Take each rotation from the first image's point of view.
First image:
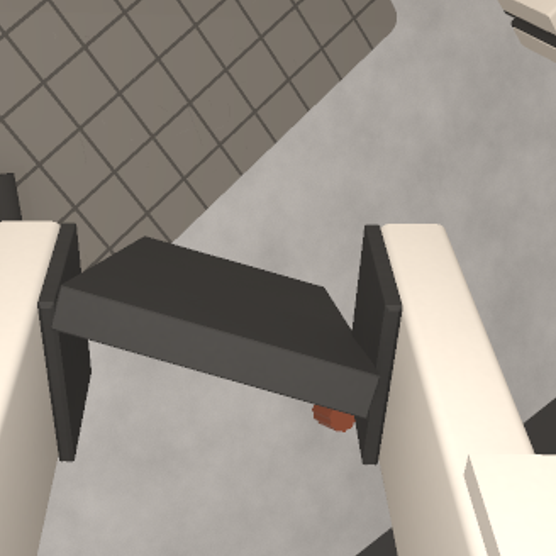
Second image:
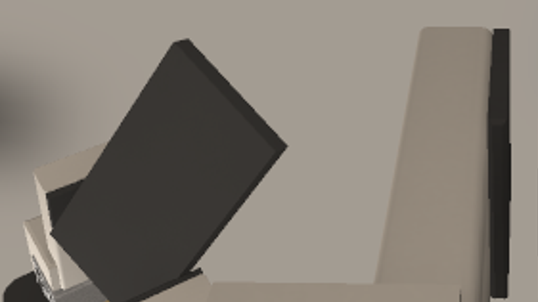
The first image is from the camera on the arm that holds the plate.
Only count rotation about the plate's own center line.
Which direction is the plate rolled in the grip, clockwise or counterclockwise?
clockwise

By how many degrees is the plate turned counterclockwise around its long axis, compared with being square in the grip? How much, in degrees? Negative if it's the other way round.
-15
